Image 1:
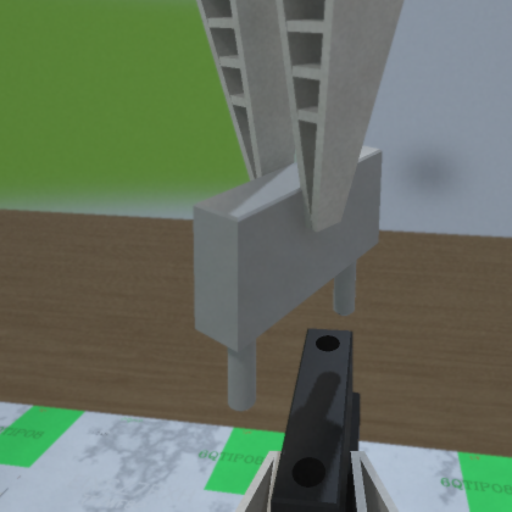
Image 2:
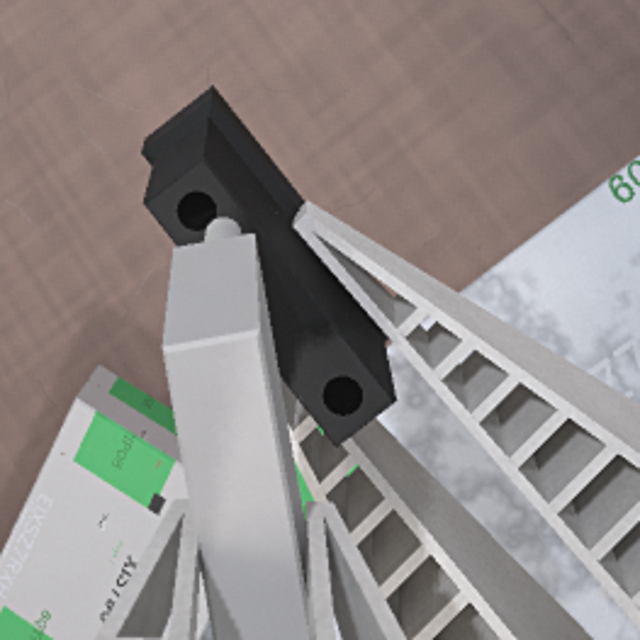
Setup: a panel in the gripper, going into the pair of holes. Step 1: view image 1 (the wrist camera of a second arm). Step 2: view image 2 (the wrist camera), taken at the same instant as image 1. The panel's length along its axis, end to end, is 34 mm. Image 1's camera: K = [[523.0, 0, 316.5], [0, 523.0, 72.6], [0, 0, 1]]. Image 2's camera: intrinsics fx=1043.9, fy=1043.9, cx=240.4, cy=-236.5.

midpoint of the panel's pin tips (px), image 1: [299, 351]
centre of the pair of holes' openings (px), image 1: [319, 397]
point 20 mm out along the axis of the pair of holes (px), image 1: [317, 295]
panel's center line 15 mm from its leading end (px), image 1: [300, 273]
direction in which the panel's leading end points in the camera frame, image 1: [-0.02, 0.99, 0.15]
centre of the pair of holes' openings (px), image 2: [269, 303]
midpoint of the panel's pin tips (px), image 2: [245, 357]
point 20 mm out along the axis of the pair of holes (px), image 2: [271, 400]
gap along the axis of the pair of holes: 9 mm
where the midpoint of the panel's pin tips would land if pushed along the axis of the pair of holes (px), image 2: [246, 318]
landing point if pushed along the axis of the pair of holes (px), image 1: [300, 394]

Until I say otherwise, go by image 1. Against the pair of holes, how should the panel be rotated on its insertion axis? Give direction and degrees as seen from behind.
Anticlockwise 28°

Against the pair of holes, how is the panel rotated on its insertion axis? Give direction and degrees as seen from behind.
Clockwise 28°

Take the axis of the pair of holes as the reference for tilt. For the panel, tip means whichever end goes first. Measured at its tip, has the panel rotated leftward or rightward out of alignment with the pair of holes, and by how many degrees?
Leftward, 2°

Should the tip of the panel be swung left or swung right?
It should be swung right.

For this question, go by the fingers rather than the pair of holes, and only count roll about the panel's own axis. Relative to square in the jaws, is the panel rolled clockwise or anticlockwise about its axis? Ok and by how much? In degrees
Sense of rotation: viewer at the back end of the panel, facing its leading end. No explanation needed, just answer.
anticlockwise, 11°

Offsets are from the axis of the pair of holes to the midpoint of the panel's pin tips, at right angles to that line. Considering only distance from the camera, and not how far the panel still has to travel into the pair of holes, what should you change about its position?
Move it closer to the camera

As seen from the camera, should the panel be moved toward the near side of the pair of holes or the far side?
near

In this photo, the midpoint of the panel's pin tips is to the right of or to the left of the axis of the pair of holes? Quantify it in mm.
left, 3 mm

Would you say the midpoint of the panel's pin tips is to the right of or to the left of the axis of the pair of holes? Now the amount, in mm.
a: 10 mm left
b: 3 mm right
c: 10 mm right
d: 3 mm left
d
